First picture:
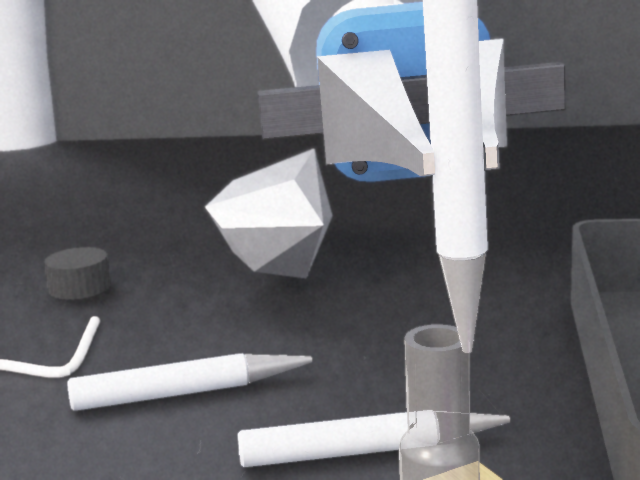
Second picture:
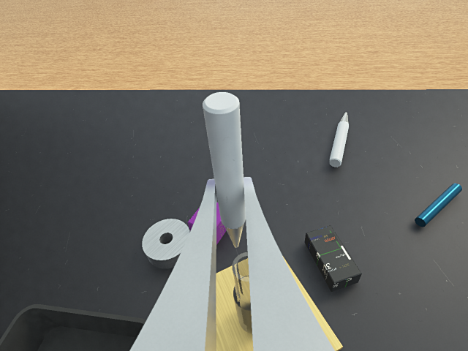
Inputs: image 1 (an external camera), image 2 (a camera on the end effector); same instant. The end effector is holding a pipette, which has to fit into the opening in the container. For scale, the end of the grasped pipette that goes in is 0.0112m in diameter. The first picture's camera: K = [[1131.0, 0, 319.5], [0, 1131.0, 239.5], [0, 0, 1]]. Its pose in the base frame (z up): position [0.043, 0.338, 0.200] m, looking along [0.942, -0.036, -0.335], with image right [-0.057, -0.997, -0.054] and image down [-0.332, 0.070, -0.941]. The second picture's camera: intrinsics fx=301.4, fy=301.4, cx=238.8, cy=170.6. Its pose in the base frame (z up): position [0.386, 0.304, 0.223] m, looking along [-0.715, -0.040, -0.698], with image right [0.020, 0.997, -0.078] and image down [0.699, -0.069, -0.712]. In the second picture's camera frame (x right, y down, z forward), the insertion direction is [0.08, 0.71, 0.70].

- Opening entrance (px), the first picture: (436, 337)
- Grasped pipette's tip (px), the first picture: (467, 351)
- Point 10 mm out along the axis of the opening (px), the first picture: (436, 301)
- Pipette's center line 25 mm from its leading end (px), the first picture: (462, 256)
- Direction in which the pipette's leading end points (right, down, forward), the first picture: [0.08, 0.95, 0.30]
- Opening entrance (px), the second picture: (247, 266)
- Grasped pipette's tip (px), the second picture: (236, 245)
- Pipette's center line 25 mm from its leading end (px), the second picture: (233, 220)
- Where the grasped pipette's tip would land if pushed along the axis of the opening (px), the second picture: (236, 247)
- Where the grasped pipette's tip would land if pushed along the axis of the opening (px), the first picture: (467, 355)
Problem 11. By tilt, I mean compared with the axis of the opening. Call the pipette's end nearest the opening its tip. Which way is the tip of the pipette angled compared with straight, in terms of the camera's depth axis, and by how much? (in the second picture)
Away from the camera, 2.2°
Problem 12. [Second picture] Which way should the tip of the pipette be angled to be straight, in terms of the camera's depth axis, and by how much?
Toward the camera, 2.2°
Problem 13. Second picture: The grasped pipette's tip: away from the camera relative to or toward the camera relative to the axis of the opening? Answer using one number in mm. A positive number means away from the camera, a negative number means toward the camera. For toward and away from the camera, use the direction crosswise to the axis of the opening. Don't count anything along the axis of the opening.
12.3
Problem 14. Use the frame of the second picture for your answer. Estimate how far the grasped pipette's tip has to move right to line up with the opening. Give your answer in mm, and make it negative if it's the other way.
4.6
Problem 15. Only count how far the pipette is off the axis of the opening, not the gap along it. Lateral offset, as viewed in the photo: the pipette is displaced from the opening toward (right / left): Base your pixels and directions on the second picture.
Left
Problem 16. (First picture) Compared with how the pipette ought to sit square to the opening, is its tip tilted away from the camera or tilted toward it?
Toward it
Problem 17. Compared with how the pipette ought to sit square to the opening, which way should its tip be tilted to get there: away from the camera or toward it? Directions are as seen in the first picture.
Away from the camera
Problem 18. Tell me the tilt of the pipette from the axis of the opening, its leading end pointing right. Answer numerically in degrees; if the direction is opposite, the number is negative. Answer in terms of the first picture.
2.0
